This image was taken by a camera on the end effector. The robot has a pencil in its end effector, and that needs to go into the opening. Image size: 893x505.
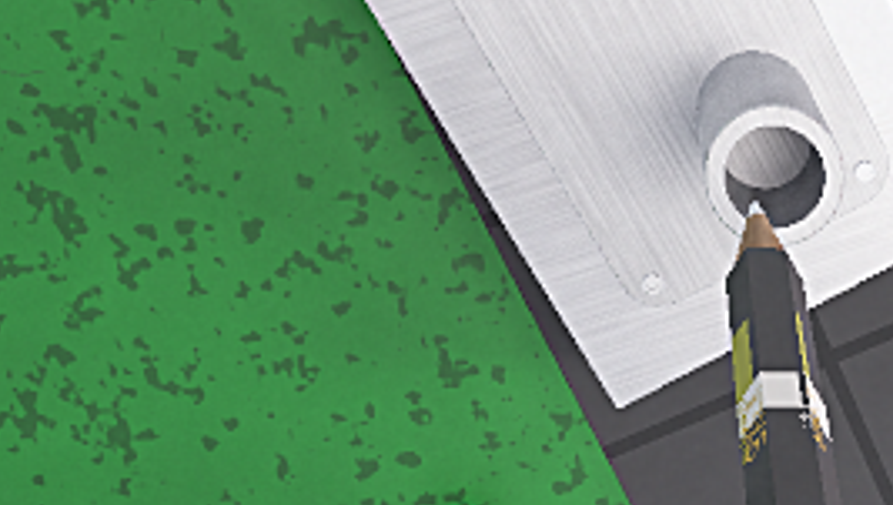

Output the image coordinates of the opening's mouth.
[774, 177]

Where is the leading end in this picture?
[754, 205]

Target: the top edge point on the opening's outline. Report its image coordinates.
[772, 124]

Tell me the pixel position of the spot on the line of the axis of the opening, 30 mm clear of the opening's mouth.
[787, 219]

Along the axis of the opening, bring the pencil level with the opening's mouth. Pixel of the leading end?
[750, 186]

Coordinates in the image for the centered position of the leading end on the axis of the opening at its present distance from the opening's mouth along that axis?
[780, 195]

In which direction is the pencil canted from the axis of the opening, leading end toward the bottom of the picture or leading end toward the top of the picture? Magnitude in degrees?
Up, 11.9°
